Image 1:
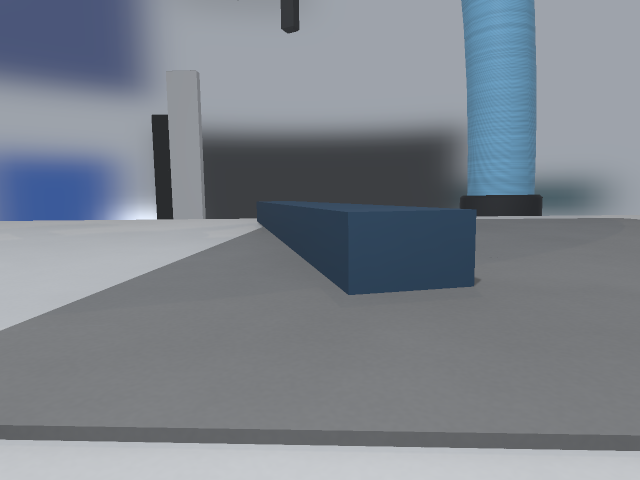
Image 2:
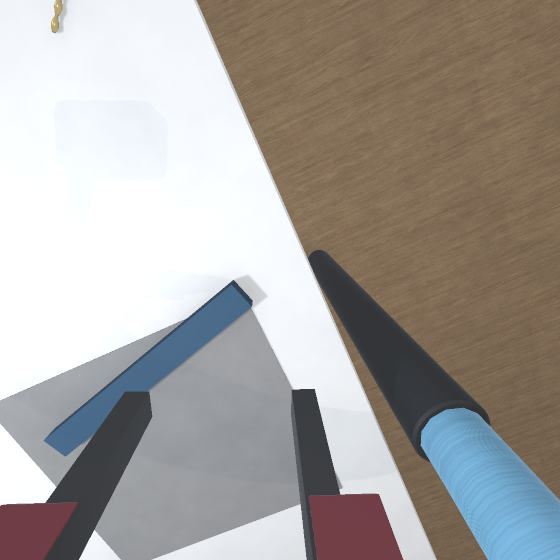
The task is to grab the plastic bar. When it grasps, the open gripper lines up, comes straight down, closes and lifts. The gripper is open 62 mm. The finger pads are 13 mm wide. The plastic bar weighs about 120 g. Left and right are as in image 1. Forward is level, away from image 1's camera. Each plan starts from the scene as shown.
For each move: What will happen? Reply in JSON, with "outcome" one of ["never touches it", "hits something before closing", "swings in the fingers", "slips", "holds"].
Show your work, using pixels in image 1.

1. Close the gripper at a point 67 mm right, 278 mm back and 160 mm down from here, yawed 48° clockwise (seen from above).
Open fingertips: [291, 249] and [585, 236]
Their height above the table: 11 mm
Way in: clear.
Between the pads: nothing. They close 3 mm to the side of it.
Answer: {"outcome": "never touches it"}

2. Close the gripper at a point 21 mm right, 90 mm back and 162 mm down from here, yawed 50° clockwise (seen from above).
Open fingertips: [240, 214] and [334, 212]
Their height above the table: 10 mm
Way in: clear.
The fingers overlap it by 7 mm from their tips.
Width at the pads: 28 mm
Once gripped, the pads press on it head-on.
Weight: about 120 g
Center of mass: [301, 218], 48 mm horizontally from the middle of where it's gripped
The pads can hold that.
Answer: {"outcome": "holds"}
